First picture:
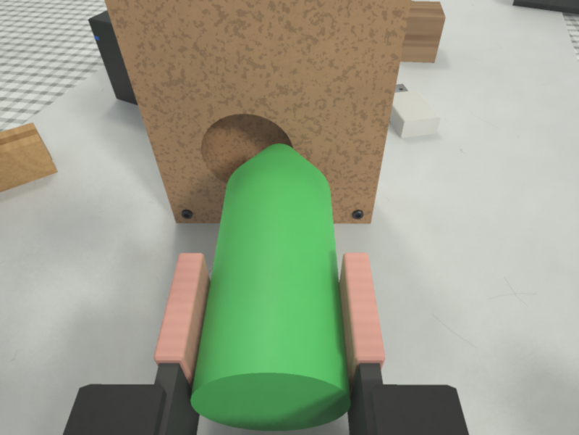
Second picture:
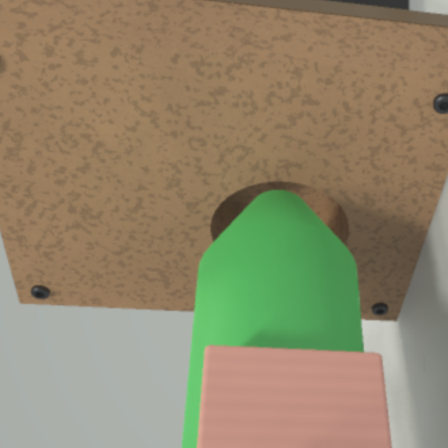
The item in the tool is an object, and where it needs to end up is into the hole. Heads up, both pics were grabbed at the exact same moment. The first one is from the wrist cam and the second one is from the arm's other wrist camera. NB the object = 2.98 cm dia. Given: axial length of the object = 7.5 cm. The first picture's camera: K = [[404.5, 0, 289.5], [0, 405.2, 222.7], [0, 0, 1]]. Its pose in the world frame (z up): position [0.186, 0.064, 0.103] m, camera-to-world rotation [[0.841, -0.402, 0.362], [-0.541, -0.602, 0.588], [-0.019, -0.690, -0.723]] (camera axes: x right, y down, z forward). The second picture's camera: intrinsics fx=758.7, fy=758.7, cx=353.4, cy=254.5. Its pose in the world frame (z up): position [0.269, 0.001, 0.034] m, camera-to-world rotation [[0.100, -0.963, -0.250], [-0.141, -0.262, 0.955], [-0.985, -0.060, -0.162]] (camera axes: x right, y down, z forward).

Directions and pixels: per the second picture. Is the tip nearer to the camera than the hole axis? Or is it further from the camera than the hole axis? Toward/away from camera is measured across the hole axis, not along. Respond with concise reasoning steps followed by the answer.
The second picture: tip at [278, 210], hole at [280, 231]
The first picture: tip at [279, 158], hole at [247, 154]
Let g be the gap along the axis, d the offset away from the second picture's camera, and s the offset to the right in the second picture
s ≈ -0.4 mm
In the second picture it looks -4.4 mm out along the axis: 0.73 g + 0.68 d = -4.4
In the first picture it looks 10.0 mm across the axis (right is positive): -0.95 d + 0.3 s = 10.0
Solving: g = 3.9 mm, d = -10.7 mm
Answer: Nearer

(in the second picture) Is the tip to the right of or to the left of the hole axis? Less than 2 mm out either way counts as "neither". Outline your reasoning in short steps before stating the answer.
Tip at [278, 210], hole at [280, 231]
Gap along the axis ≈ 3.9 mm
Pushed straight in, it lands at [278, 196]
Its miss has a component of 2.0 px to the left
Scale that way ≈ 4.72 px/mm
Offset = 2.0 / 4.72 = 0.4 mm
Answer: neither
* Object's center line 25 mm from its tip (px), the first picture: [277, 214]
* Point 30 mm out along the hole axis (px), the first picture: [237, 221]
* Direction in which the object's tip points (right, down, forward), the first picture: [0.00, -0.73, 0.69]
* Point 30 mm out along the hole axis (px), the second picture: [279, 346]
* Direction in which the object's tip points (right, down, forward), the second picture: [-0.07, -0.74, 0.67]
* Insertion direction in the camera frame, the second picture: [-0.06, -0.76, 0.65]
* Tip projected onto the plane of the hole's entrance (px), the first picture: [280, 151]
